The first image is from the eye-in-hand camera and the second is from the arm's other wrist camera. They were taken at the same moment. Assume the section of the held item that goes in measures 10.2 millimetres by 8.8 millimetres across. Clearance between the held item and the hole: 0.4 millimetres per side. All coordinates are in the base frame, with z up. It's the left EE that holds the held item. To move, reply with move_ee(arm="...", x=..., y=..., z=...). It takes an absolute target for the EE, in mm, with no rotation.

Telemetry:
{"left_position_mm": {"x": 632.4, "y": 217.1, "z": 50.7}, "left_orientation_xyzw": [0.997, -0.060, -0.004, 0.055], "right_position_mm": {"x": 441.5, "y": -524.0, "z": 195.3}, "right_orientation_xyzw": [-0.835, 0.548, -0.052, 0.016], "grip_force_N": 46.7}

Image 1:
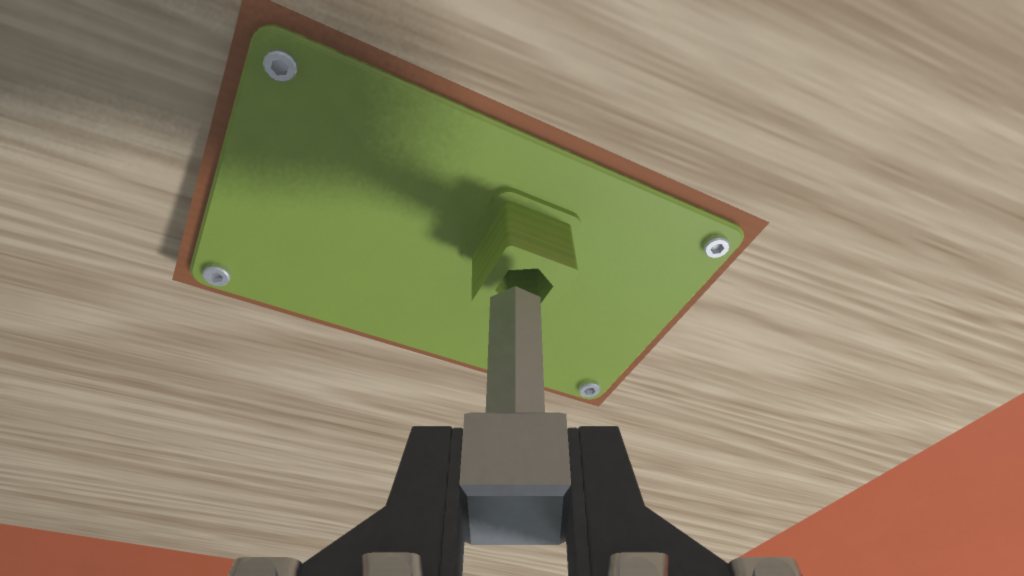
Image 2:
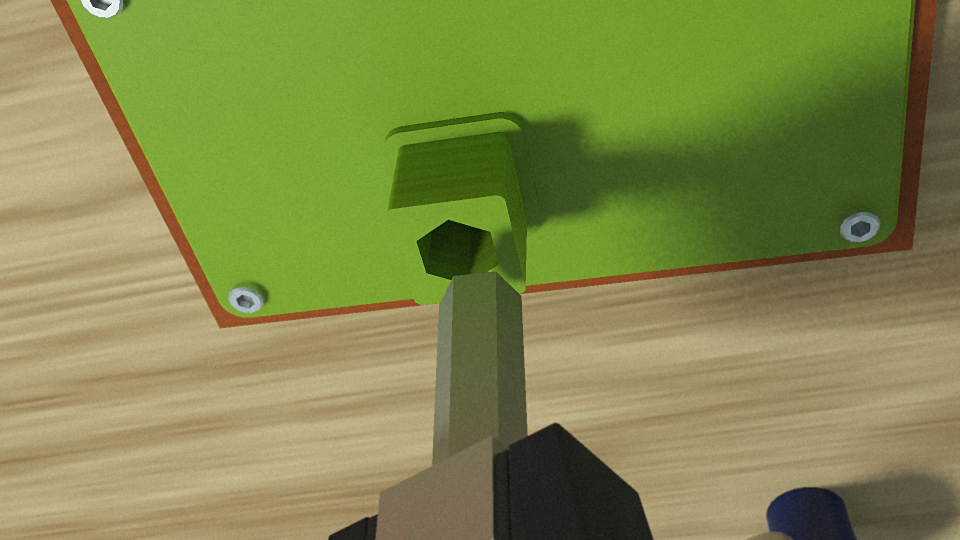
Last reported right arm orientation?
[-0.835, 0.548, -0.052, 0.016]
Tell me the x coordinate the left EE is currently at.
632.4 mm
